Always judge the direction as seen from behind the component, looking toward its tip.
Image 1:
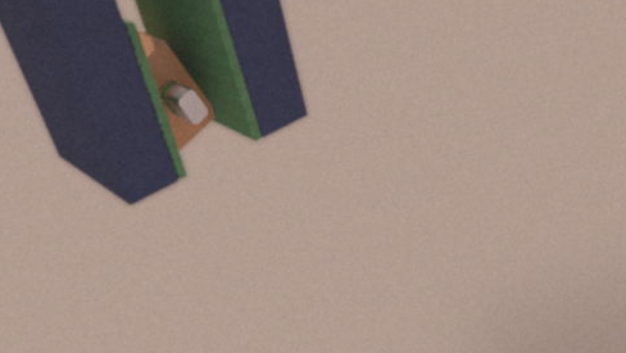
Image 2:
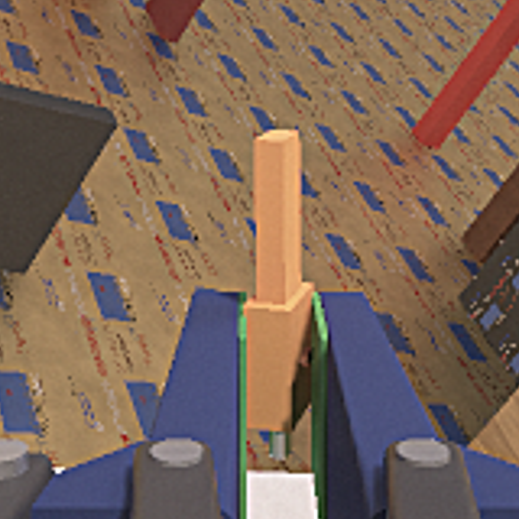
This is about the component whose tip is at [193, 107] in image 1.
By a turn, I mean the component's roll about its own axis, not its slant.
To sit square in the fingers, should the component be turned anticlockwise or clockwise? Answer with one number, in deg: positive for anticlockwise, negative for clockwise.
18
